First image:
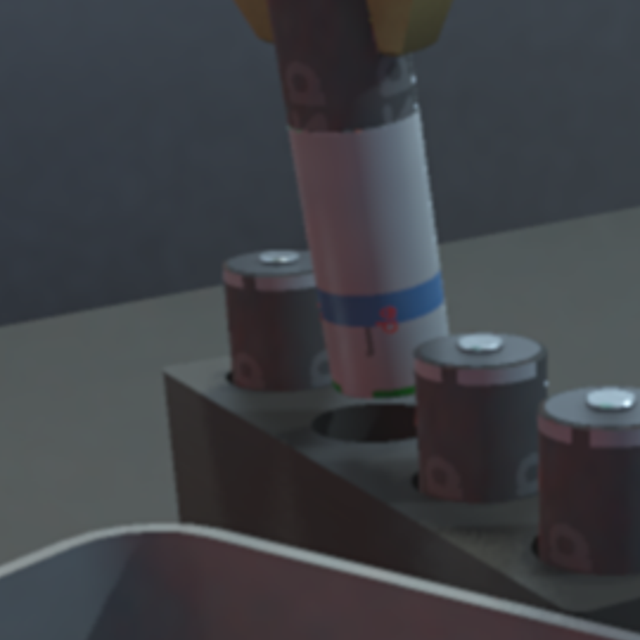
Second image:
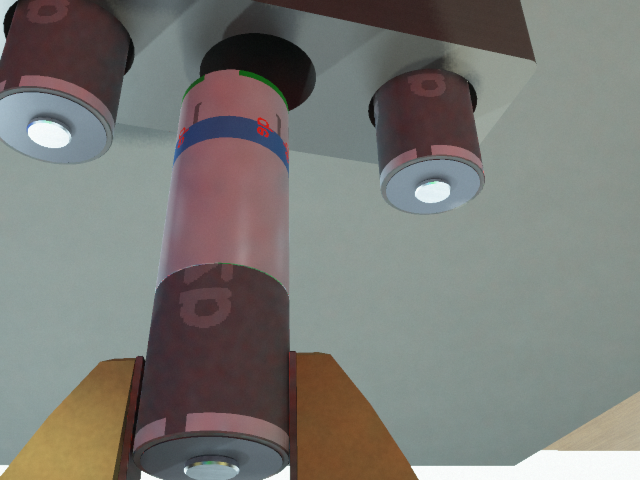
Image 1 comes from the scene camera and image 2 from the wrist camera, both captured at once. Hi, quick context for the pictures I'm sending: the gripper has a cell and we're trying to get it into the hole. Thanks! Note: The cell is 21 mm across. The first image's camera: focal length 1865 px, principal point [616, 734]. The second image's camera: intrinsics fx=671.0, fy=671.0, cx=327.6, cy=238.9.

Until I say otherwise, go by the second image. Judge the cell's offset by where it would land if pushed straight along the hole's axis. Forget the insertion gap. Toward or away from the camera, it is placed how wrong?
Too far away from the camera

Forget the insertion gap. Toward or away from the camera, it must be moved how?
Toward the camera

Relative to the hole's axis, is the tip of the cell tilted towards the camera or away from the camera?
Away

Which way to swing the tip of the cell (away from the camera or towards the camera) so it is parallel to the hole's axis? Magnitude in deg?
Towards, 7°

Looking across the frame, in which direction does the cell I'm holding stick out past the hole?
To the left.

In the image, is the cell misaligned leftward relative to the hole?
Yes
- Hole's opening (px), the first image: [378, 422]
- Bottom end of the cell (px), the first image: [393, 378]
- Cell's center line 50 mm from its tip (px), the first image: [347, 79]
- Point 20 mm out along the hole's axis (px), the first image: [371, 309]
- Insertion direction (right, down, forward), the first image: [0.00, 0.89, 0.45]
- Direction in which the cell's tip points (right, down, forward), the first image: [0.08, 0.85, 0.53]
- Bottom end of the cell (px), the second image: [235, 111]
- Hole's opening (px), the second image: [258, 77]
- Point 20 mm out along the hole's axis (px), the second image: [255, 155]
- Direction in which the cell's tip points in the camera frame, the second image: [-0.04, -0.79, 0.61]
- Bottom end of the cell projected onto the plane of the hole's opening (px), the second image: [237, 78]
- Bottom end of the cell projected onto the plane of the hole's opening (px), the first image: [395, 426]

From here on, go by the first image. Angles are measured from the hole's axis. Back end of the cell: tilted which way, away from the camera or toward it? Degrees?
Toward the camera, 4°

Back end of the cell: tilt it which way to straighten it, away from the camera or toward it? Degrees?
Away from the camera, 4°

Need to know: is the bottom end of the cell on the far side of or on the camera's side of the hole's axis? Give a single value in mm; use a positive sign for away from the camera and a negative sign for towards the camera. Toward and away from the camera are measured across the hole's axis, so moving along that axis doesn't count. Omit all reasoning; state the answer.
-3.0

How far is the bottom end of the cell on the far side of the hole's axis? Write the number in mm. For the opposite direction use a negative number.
-3.0
